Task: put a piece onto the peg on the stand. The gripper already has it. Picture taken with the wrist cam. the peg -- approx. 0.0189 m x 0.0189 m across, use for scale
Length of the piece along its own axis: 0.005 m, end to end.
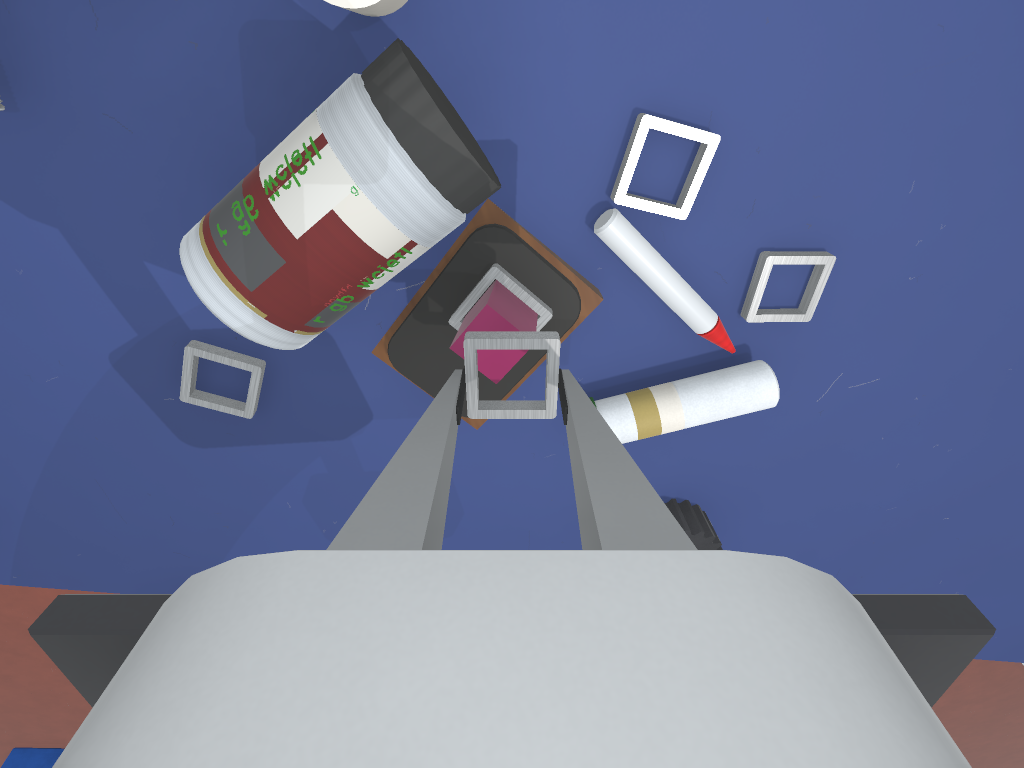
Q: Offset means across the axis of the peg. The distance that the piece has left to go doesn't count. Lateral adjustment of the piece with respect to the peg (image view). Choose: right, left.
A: Left

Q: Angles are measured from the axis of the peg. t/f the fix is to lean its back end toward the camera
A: true

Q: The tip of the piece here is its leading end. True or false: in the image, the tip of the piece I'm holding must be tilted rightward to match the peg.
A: True

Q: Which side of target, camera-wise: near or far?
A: Far.
